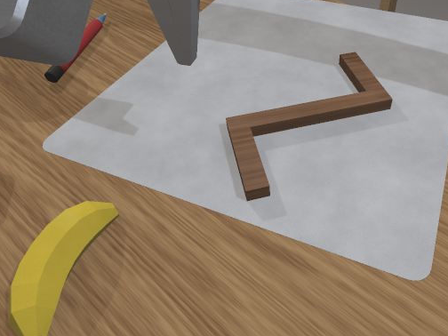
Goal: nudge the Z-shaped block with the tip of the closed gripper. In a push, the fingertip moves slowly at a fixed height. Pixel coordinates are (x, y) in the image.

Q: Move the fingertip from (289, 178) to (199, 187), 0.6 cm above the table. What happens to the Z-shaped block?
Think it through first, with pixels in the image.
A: In the image, it goes mostly left.
The center of mass is at (310, 113).
The push's line passes below the center of mass.
Pushing left, below the center of mass, turns it clockwise.
Answer: It slides, and turns clockwise by about 20° (seen from above).
